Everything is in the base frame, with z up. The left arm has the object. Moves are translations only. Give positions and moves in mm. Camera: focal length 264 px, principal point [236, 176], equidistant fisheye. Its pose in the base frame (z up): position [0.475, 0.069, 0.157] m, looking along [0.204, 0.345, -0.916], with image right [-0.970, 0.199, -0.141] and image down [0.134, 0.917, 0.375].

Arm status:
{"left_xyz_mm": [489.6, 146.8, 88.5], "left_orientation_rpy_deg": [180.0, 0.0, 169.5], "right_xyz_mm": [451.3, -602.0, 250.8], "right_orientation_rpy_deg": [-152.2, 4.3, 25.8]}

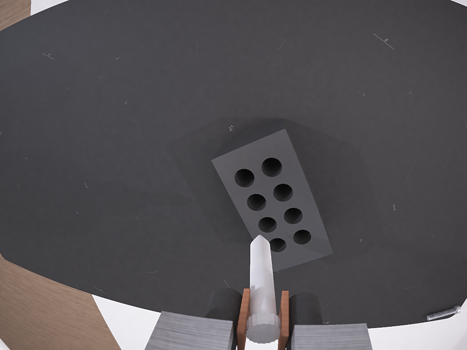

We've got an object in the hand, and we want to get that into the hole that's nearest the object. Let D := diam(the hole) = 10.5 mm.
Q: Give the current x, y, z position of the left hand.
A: [489.6, 146.8, 88.5]
